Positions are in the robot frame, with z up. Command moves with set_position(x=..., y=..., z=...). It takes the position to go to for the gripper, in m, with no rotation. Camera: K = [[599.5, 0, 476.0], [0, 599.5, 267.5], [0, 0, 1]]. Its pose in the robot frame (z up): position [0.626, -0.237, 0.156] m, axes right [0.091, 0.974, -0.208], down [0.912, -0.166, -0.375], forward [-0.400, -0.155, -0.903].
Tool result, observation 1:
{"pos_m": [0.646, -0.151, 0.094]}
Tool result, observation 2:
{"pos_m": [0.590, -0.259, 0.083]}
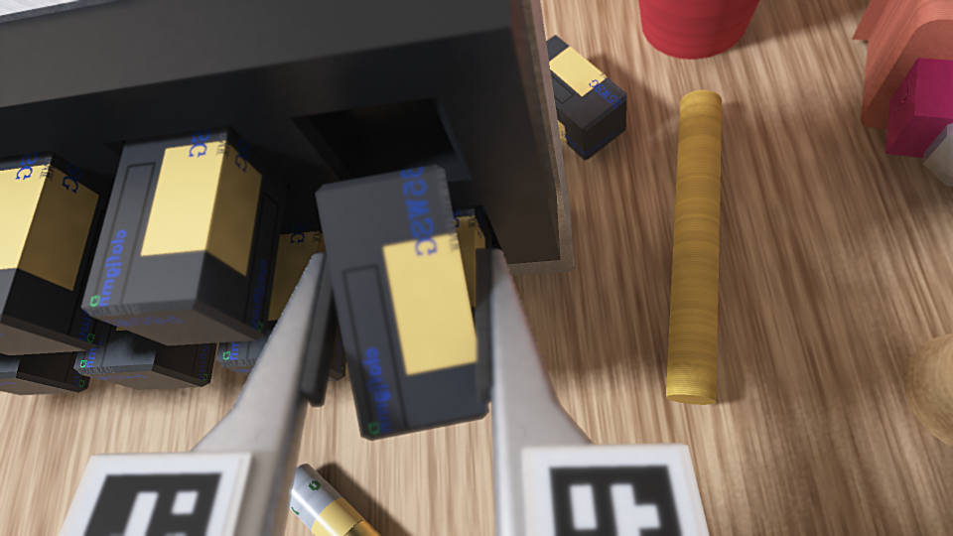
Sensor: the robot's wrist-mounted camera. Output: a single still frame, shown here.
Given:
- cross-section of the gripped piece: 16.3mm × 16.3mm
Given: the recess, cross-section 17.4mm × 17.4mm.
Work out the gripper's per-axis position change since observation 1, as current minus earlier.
[-0.056, -0.108, -0.011]

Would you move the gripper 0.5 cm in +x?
set_position(x=0.595, y=-0.259, z=0.083)

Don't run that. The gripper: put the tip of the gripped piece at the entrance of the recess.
set_position(x=0.585, y=-0.258, z=0.083)
